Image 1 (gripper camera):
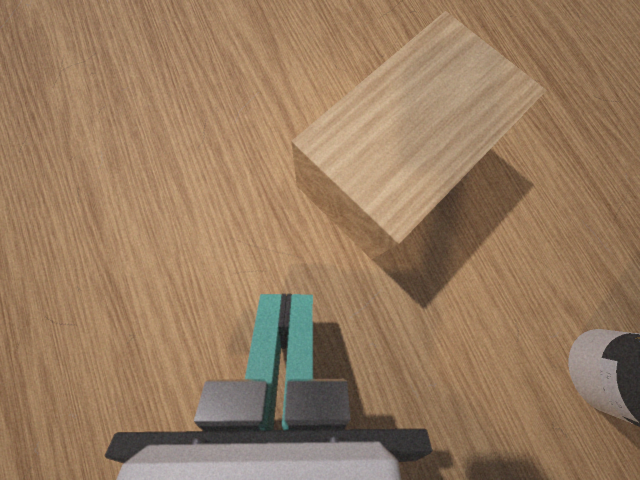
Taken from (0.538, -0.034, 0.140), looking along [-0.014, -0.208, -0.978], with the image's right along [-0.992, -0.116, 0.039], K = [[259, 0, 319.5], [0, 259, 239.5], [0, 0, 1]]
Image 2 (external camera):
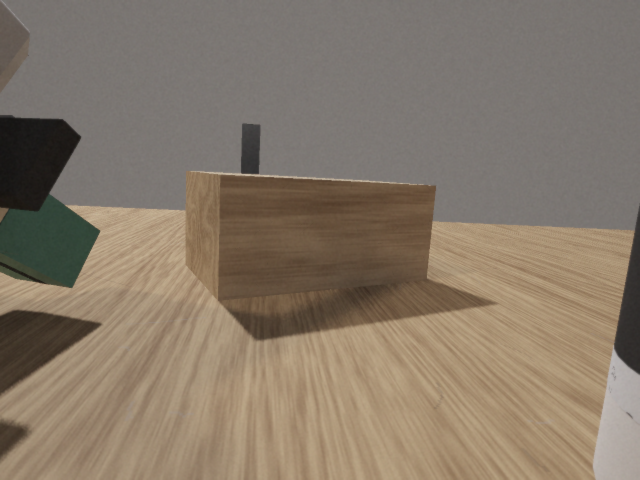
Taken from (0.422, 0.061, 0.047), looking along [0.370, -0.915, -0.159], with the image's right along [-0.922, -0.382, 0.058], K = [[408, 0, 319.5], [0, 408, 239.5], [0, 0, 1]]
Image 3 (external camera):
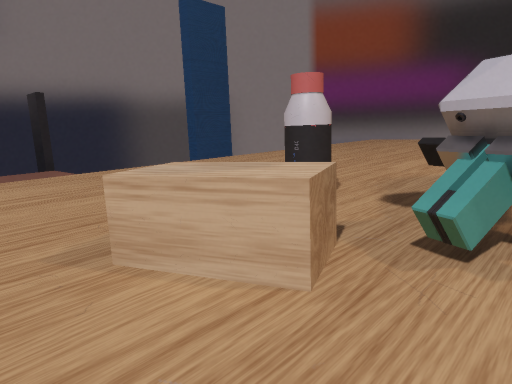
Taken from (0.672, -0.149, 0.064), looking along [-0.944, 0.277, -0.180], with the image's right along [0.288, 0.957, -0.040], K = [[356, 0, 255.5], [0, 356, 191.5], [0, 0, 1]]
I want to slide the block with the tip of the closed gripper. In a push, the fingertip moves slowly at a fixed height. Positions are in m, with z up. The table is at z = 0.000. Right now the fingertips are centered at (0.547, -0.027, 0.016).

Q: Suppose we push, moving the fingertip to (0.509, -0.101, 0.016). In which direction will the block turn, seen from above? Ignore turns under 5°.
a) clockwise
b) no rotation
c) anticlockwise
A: b

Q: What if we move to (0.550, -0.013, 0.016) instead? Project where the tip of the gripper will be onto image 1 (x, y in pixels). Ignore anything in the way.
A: (278, 336)
